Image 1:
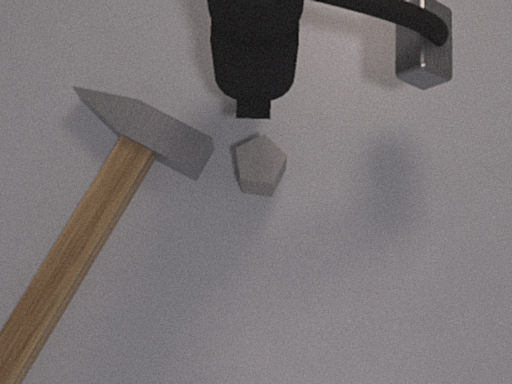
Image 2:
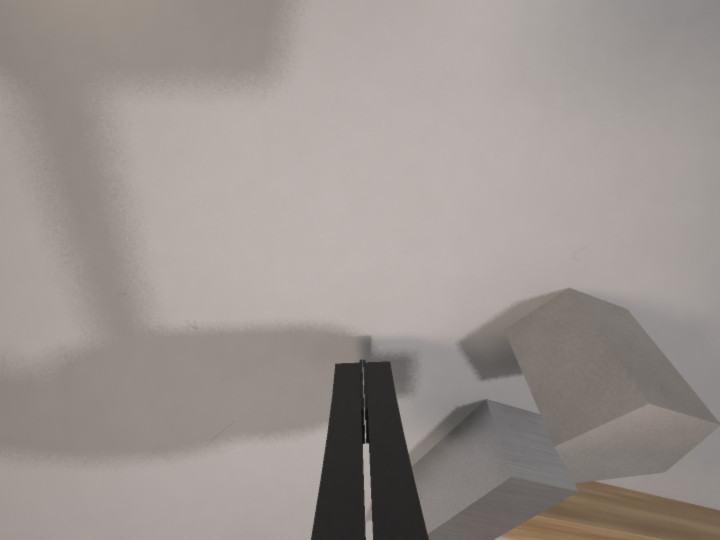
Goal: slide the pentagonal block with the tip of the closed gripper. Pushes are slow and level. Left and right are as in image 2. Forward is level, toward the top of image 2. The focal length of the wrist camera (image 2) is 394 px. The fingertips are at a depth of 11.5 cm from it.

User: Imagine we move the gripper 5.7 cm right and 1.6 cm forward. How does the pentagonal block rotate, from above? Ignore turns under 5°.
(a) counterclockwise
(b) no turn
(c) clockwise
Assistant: c

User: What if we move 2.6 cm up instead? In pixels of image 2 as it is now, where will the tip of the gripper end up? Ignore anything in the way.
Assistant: (366, 466)

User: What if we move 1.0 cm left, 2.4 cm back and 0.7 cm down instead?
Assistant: (333, 405)
